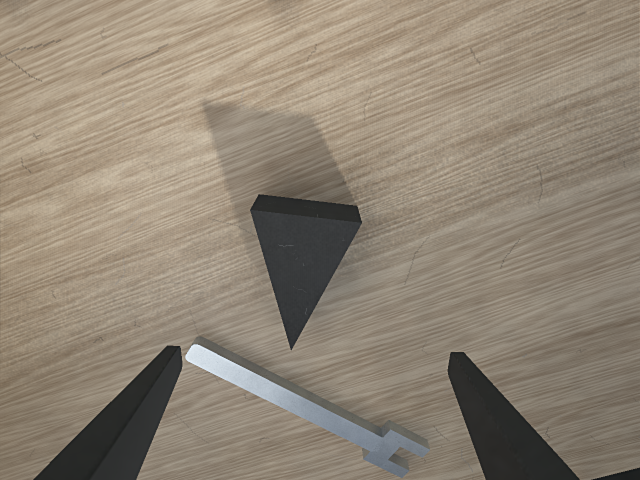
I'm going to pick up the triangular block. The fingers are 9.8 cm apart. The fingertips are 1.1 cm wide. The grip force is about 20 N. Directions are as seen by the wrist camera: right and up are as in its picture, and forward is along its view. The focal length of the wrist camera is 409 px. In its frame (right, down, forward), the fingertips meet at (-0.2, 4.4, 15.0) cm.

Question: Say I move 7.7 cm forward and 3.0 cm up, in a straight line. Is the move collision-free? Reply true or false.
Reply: false

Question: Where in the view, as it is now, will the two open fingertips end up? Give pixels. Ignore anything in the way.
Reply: (229, 262) and (405, 266)

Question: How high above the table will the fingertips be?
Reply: -0.9 cm
